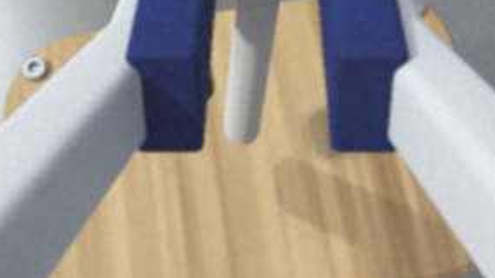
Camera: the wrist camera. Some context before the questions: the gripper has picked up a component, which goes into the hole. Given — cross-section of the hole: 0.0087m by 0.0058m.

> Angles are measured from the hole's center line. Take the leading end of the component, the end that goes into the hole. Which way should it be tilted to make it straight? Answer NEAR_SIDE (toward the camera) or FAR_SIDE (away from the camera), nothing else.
FAR_SIDE

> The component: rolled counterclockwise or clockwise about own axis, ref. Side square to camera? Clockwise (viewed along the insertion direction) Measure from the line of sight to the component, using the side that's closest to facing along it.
Counterclockwise

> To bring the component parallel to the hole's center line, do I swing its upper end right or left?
Left

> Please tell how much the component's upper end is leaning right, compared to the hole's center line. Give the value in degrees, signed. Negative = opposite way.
4

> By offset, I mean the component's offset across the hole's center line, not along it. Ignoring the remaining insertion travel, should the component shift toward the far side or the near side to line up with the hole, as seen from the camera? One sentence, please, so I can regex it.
It should shift toward the far side.

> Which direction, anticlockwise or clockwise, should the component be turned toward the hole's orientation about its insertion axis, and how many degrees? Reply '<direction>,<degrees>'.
anticlockwise,11

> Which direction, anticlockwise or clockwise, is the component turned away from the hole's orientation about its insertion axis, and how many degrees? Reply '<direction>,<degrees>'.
clockwise,11

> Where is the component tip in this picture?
(242, 119)

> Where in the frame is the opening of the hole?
(196, 78)

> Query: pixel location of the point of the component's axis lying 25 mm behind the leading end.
(255, 19)

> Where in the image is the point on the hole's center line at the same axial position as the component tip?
(193, 47)

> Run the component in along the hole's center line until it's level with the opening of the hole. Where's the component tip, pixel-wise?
(241, 146)

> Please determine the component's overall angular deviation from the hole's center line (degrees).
11°
